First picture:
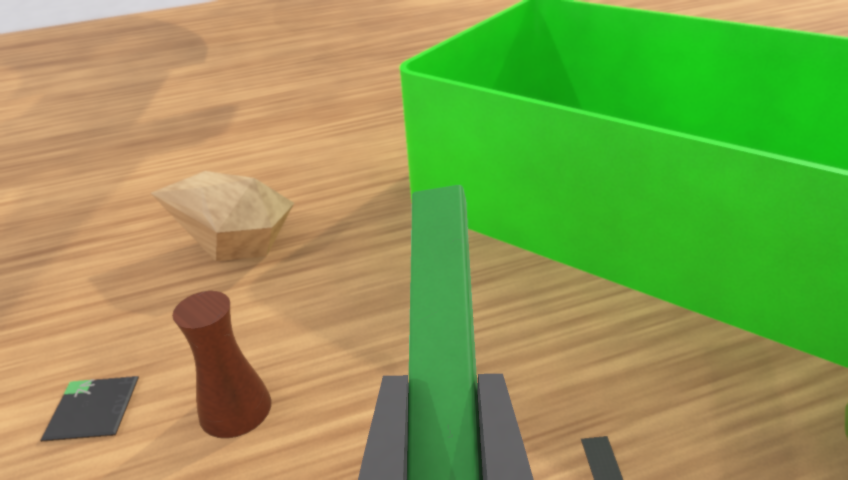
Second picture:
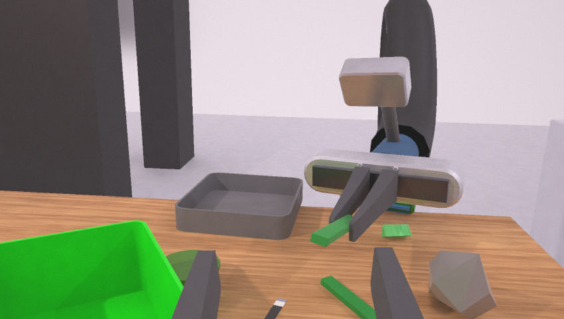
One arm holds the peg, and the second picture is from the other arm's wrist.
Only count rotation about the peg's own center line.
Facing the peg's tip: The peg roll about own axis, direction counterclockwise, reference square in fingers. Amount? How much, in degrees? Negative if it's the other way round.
-10.7
